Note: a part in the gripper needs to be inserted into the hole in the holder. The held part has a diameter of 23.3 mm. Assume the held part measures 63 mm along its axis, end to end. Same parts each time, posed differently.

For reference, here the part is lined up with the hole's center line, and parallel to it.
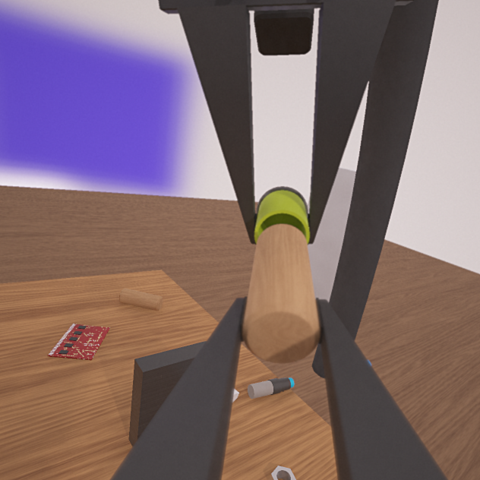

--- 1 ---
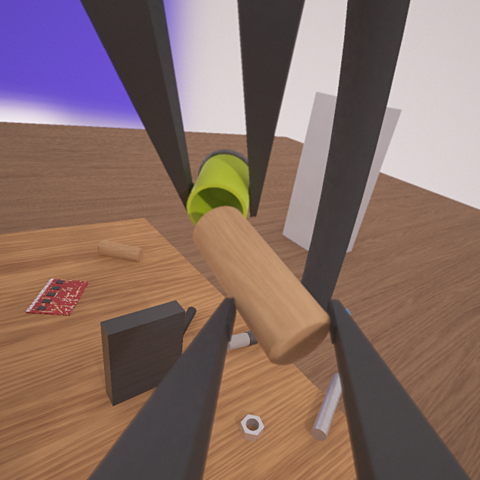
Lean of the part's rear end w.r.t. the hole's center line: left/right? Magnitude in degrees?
right, 34°

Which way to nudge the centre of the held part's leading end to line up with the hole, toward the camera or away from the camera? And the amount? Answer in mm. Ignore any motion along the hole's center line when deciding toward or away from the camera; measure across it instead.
0 mm

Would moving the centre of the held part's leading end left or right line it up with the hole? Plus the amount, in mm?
left, 2 mm

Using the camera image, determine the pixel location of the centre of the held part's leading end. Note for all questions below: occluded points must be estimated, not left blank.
(217, 227)

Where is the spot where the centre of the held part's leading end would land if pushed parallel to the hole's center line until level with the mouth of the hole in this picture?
(221, 213)

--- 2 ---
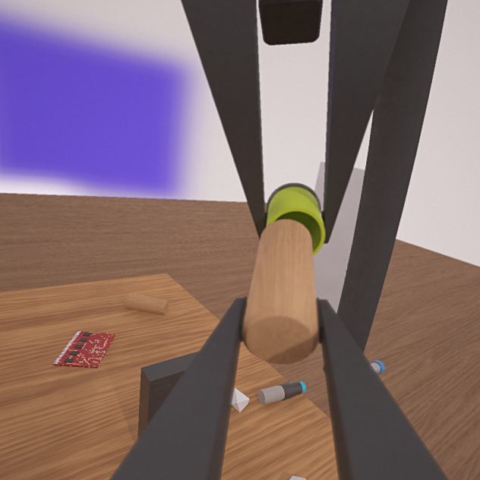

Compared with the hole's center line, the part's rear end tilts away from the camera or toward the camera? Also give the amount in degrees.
away, 3°

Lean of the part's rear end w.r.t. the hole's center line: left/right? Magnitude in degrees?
left, 2°

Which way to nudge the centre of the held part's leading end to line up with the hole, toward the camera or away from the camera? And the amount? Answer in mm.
toward, 2 mm

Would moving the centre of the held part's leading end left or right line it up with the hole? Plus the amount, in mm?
right, 4 mm

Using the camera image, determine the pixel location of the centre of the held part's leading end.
(285, 241)

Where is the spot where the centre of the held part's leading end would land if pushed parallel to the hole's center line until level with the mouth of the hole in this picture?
(285, 240)

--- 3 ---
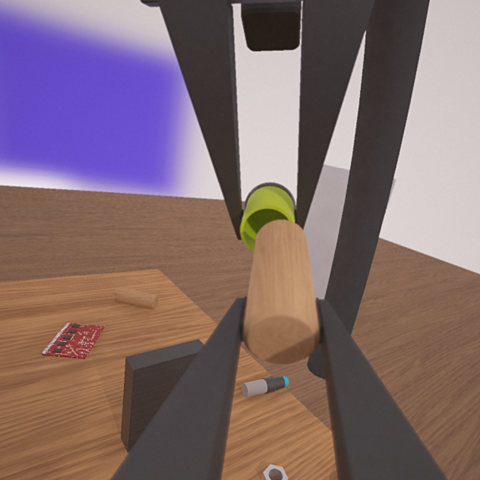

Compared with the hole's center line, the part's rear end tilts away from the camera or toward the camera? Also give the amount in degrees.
away, 3°

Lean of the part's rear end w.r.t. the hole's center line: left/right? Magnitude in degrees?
right, 1°

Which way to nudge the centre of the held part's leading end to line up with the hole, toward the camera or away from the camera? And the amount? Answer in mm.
0 mm

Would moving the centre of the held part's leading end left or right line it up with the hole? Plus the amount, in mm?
left, 7 mm

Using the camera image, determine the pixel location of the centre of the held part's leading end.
(281, 241)

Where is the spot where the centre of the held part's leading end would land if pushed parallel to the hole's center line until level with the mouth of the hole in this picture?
(281, 232)

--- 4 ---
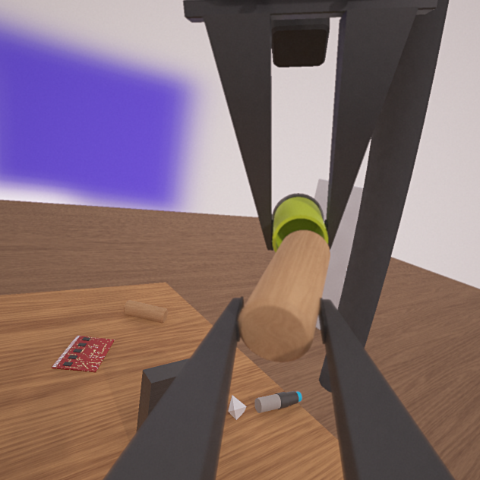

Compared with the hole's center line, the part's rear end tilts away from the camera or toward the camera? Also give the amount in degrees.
toward, 3°

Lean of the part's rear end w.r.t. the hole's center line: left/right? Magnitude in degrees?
left, 11°

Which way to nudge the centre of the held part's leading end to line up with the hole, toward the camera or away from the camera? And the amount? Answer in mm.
toward, 2 mm

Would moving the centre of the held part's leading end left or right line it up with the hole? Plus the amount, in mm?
left, 2 mm

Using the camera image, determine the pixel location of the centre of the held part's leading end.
(304, 253)

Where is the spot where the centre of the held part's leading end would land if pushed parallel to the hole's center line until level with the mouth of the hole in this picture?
(303, 244)

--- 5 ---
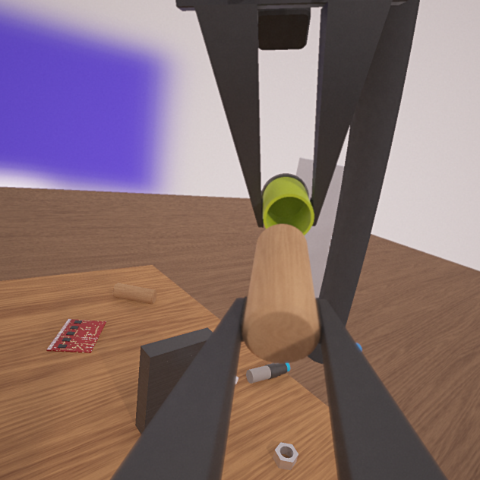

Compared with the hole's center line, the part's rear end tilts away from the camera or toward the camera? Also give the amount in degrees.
toward, 1°

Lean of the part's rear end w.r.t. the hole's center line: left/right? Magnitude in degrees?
left, 3°

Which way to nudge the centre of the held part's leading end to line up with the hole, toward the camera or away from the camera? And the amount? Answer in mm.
toward, 1 mm

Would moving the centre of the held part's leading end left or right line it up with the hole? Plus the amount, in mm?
right, 5 mm

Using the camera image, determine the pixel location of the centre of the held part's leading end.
(281, 246)

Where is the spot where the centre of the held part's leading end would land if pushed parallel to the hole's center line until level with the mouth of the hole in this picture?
(278, 222)

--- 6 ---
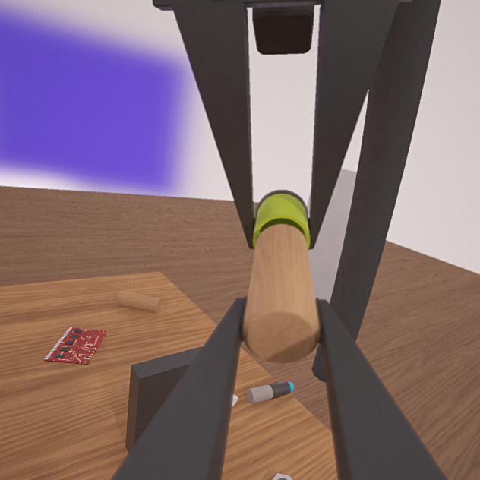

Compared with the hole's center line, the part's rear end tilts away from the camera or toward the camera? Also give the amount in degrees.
0°

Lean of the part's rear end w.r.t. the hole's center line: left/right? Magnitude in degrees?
0°

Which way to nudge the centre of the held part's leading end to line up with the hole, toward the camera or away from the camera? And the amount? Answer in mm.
0 mm

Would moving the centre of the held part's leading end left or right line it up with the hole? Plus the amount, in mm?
0 mm

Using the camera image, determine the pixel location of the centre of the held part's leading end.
(281, 246)

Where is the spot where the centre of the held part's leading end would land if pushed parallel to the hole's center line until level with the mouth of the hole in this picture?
(281, 241)
